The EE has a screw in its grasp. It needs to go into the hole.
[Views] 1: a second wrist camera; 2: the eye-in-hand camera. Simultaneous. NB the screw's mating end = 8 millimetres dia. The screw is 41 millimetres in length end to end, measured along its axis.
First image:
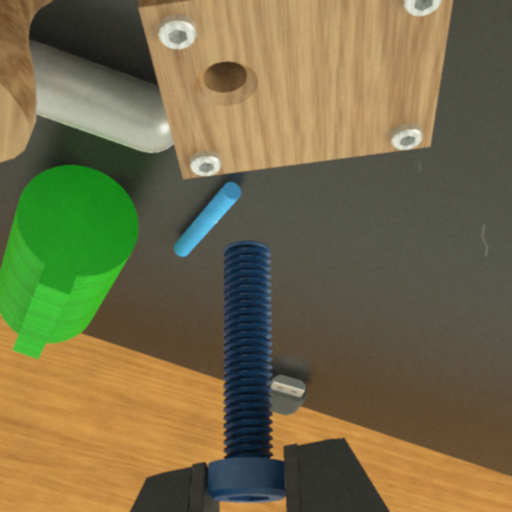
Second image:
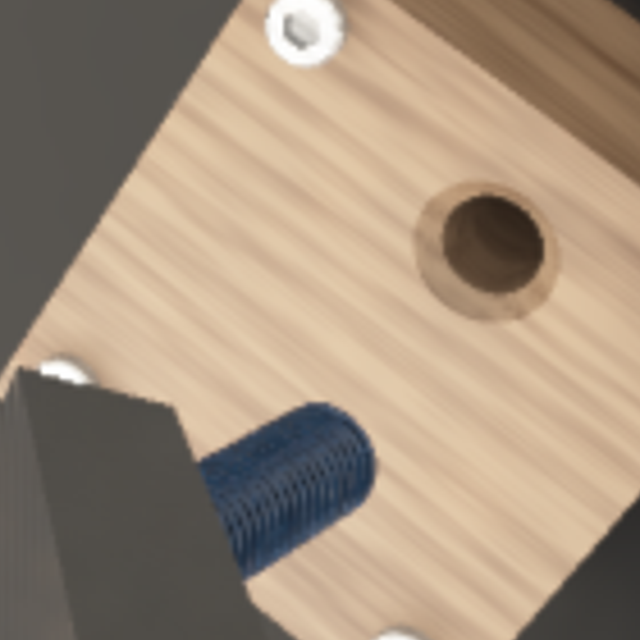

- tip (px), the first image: (246, 249)
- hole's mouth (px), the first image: (225, 84)
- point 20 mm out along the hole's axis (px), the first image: (235, 173)
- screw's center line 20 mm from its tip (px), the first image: (247, 365)
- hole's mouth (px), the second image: (485, 252)
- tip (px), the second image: (324, 459)
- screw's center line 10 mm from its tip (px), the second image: (257, 499)
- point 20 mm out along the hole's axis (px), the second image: (398, 349)
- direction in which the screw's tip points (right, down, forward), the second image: [0.52, -0.17, 0.84]
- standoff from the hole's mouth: 36 mm
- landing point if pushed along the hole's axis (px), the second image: (493, 266)
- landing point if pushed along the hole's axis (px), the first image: (228, 79)
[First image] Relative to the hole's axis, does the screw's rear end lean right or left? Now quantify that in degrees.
5° left
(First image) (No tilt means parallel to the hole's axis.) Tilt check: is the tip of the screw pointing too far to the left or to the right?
right
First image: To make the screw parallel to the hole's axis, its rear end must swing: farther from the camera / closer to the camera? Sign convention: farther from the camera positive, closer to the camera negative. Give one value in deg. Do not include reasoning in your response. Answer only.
-8
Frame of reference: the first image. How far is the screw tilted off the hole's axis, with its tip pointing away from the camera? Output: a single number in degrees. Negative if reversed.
-8
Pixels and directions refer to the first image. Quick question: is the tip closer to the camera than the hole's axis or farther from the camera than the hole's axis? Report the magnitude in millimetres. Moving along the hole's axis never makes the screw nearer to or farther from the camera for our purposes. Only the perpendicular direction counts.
1 mm closer
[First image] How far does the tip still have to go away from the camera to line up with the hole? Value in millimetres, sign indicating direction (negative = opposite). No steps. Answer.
+1
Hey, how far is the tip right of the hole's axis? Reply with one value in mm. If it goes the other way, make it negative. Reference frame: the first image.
+1
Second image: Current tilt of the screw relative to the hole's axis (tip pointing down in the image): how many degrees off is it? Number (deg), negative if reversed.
+9
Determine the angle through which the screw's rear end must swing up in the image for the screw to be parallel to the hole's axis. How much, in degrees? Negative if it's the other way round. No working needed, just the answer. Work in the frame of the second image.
-9
